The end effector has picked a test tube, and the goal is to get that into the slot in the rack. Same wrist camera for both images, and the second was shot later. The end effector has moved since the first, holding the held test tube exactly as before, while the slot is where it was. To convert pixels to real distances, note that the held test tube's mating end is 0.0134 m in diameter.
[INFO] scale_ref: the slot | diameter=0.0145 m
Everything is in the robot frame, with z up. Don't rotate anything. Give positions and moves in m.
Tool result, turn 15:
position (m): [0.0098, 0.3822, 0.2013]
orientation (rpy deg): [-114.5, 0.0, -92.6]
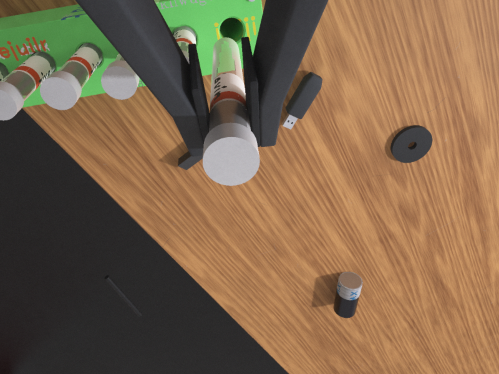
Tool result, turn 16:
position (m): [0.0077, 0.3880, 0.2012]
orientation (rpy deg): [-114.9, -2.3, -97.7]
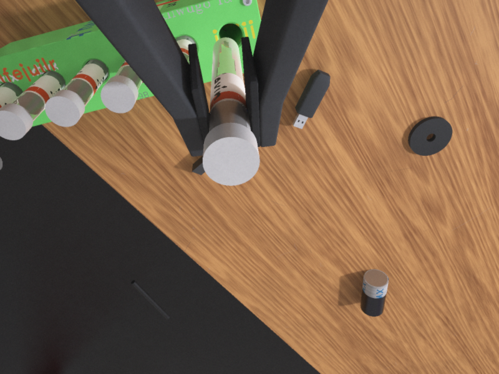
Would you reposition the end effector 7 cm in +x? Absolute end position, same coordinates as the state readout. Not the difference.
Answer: [0.0777, 0.3880, 0.2012]

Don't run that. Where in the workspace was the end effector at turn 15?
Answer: [0.0098, 0.3822, 0.2013]
